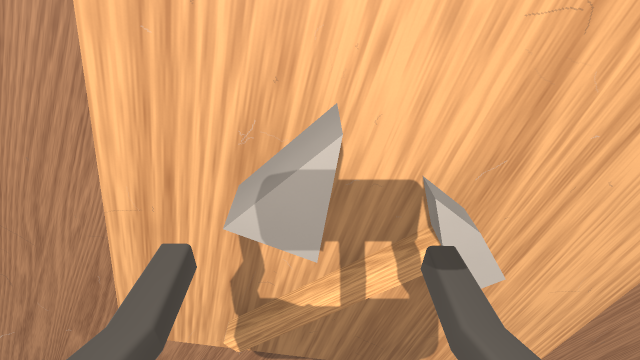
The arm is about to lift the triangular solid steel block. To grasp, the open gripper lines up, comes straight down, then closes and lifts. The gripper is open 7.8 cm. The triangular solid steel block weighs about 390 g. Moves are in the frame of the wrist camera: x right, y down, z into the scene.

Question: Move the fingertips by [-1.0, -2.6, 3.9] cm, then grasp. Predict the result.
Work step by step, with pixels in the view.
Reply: Open fingertips: [207, 180] and [374, 182]
Their height above the table: 1.5 cm
Way in: clear.
The fingers overlap it by 1.9 cm from their tips.
Width at the pads: 3.1 cm
Once gripped, the pads press on it about 20° from head-on.
Weight: about 390 g
Center of mass: [294, 191], 0.5 cm horizontally from the middle of where it's gripped
The pads can hold that.
Answer: It's held firmly, and lifts cleanly.
